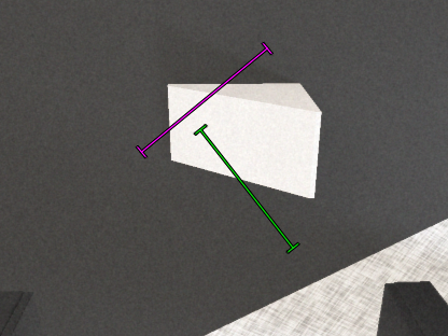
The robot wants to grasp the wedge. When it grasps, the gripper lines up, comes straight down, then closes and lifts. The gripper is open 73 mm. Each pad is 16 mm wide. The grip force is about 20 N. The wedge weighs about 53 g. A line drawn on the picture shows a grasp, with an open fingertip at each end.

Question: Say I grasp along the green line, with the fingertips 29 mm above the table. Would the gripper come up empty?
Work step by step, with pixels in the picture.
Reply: Open fingertips: (200, 129) and (293, 247)
Way in: clear.
The fingers overlap it by 5 mm from their tips.
They meet a corner or a slope.
That's too steep for friction to hold.
Answer: Yes
